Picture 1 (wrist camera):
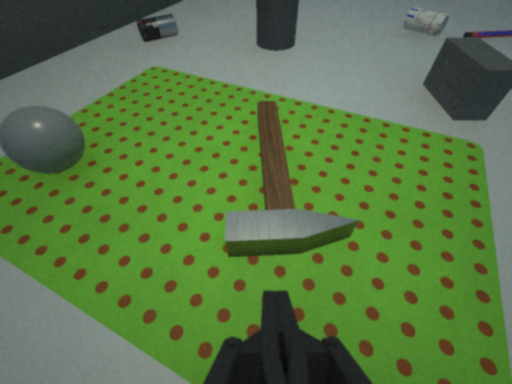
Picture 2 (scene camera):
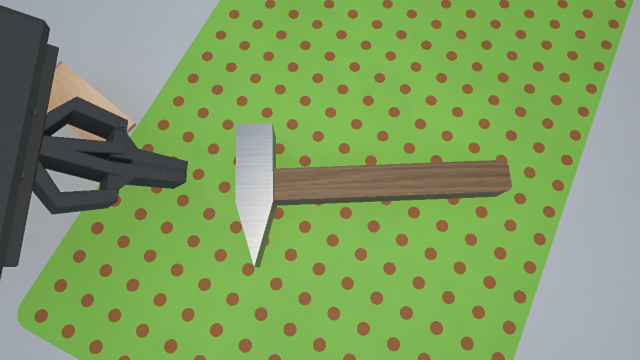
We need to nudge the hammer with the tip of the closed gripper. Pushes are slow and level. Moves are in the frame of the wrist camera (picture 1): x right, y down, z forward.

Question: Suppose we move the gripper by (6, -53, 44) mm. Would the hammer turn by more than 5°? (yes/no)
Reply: no

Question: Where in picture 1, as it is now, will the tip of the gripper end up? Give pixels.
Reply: (278, 212)

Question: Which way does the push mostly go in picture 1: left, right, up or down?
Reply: up

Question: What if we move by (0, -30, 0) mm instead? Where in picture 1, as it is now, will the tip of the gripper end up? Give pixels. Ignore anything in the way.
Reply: (275, 257)

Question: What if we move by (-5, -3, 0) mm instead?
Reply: (266, 303)

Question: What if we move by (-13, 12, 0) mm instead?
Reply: (253, 328)

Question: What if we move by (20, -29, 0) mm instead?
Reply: (308, 259)

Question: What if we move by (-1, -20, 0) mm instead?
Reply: (272, 274)
